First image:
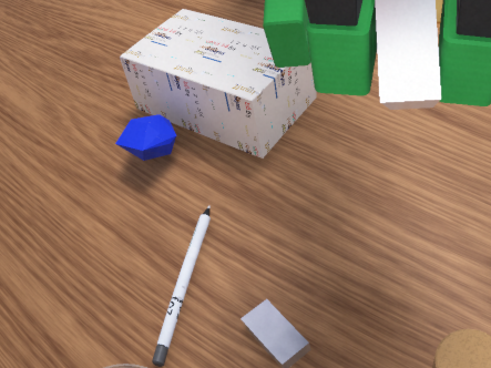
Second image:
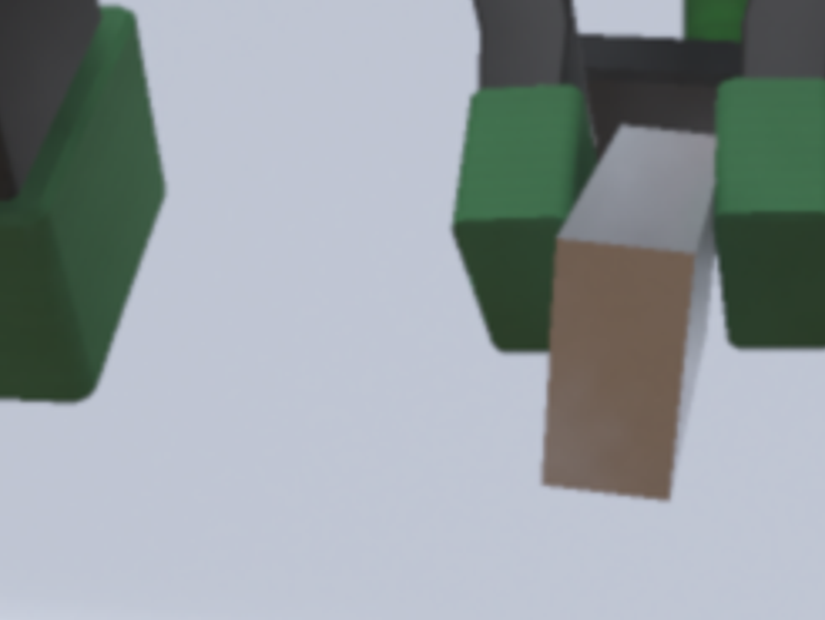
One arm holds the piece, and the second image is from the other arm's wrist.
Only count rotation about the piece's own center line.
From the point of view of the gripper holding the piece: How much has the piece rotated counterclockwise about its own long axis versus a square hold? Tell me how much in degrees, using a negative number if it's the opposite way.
8

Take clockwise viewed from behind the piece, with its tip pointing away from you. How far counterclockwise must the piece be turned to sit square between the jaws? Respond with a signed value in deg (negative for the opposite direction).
-8

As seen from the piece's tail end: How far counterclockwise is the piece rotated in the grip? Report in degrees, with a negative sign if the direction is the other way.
8

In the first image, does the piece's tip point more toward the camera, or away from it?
Away
